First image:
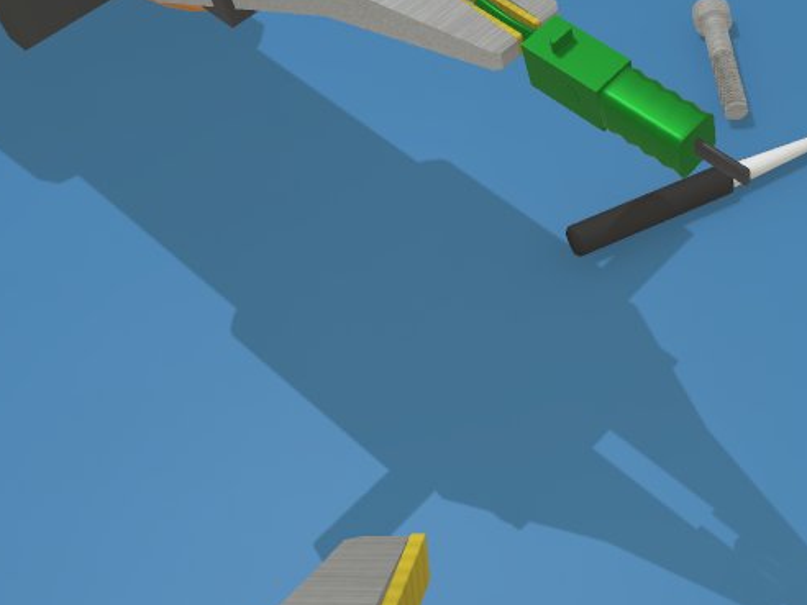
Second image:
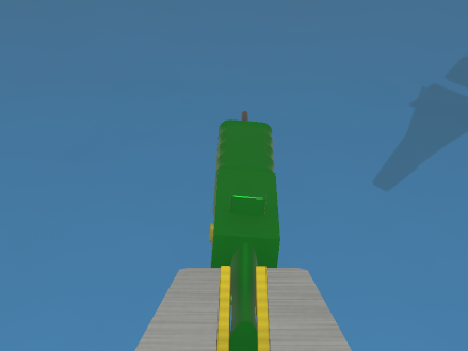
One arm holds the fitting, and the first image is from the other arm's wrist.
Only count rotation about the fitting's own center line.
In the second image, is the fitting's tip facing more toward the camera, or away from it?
Away
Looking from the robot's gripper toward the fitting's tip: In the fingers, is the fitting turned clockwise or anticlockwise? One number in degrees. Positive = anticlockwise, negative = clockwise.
-5
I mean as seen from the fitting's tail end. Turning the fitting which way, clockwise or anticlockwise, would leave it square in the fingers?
Anticlockwise
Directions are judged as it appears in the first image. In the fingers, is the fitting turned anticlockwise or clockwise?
Anticlockwise
